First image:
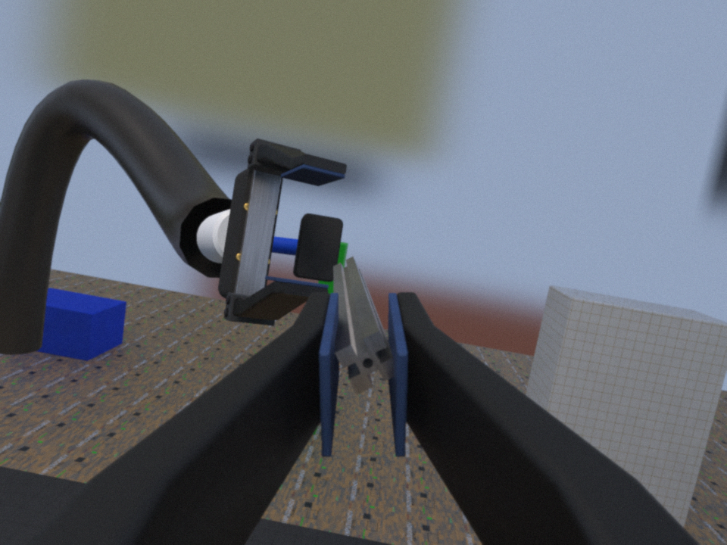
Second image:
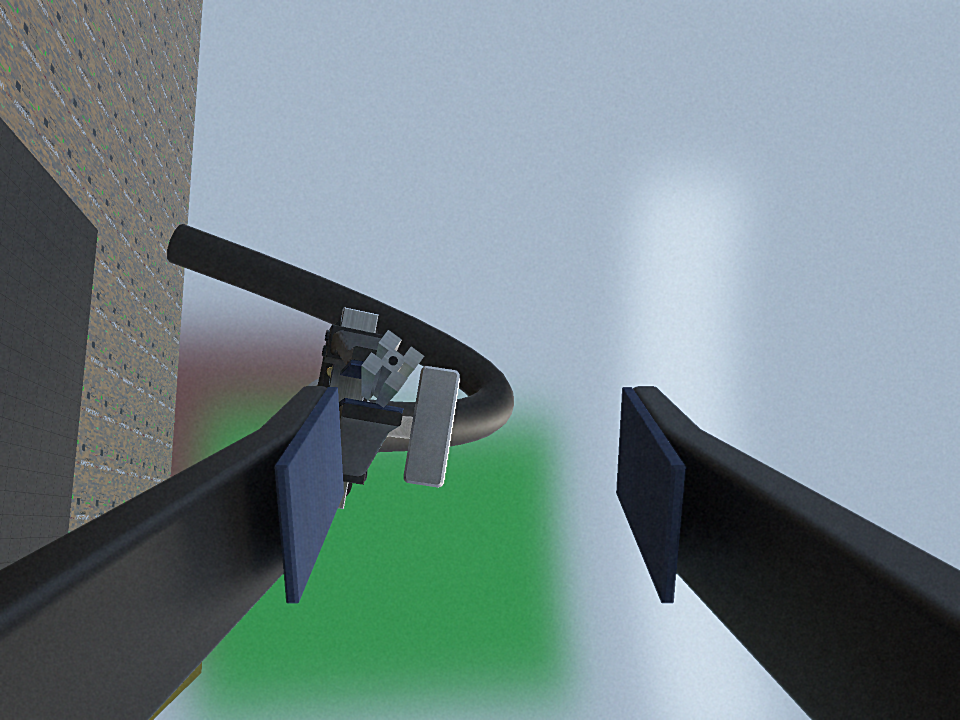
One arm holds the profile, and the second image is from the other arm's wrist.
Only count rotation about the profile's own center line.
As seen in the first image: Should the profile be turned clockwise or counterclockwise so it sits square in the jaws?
clockwise
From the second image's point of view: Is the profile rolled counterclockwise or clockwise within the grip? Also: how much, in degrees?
26 deg clockwise
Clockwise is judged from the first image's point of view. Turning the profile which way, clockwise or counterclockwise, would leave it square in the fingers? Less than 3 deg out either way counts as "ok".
clockwise
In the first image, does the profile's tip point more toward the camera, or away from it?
away
